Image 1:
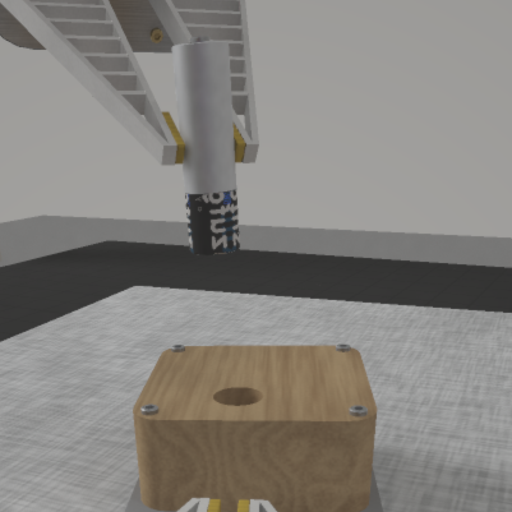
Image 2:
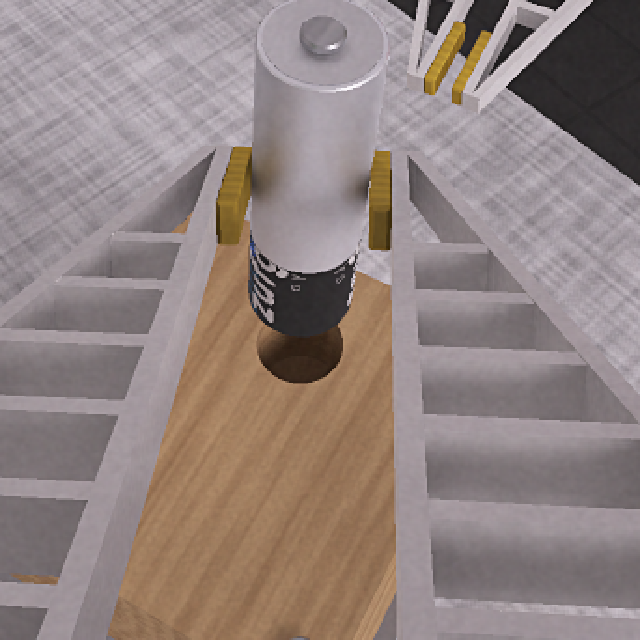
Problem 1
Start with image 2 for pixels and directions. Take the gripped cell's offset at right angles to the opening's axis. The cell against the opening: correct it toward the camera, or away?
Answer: away
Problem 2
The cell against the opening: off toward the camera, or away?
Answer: toward the camera
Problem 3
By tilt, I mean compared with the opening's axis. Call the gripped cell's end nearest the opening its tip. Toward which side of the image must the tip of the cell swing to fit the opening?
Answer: Right
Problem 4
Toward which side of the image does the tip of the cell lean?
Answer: Left
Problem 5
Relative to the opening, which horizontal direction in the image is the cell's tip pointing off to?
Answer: Left
